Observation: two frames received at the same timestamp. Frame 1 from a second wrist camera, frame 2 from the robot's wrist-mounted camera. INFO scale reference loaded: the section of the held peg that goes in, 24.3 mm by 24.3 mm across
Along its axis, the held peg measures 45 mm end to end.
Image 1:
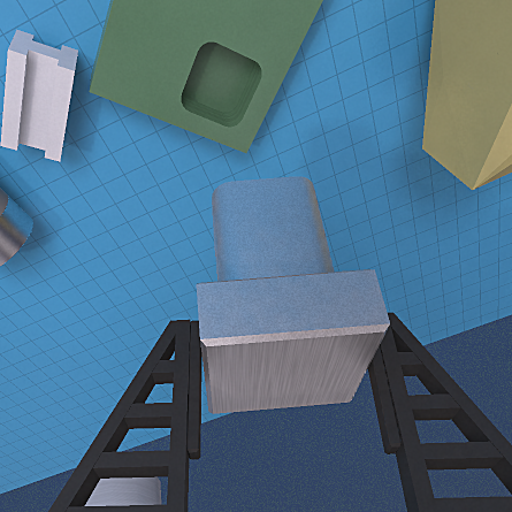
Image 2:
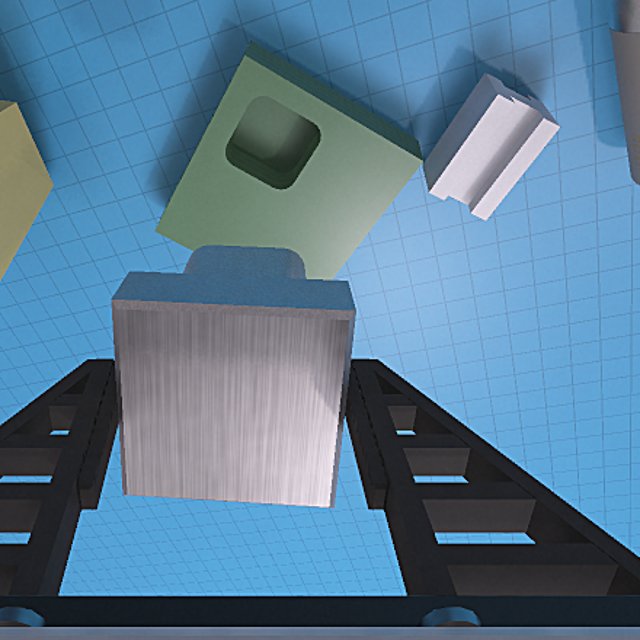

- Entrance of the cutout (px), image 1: (221,86)
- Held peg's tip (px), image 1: (261,216)
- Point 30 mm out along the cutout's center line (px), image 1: (233,122)
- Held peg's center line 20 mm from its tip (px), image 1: (272,281)
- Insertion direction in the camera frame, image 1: [-0.13, -0.72, 0.68]
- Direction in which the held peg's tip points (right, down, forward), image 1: [-0.08, -0.87, 0.49]
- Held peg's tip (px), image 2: (244,302)
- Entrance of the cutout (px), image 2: (272,144)
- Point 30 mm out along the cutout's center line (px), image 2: (263,186)
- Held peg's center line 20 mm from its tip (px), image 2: (239,342)
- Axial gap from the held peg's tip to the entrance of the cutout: 85.2 mm
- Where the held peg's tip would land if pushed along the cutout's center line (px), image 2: (276,146)
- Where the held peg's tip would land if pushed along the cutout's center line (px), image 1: (217,86)
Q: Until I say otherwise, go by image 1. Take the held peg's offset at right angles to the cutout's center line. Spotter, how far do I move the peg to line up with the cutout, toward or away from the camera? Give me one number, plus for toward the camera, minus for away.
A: -0.8 mm
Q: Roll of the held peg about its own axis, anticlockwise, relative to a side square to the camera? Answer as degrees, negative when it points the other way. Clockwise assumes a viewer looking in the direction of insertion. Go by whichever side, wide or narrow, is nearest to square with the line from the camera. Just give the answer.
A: -9.1
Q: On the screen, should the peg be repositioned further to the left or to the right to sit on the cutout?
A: It should be repositioned further to the right.
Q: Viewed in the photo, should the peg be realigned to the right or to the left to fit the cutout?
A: Right
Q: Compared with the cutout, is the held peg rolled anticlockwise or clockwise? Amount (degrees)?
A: 27.6° anticlockwise
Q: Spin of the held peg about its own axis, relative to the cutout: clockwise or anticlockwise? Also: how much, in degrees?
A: 27.6° anticlockwise
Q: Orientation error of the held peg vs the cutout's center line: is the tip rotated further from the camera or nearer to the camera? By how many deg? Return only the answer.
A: 11.9° nearer
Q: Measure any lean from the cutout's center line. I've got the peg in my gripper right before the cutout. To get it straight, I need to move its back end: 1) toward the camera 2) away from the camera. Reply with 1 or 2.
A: 1
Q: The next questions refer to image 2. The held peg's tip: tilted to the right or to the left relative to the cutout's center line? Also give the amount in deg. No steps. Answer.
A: 1.2° left
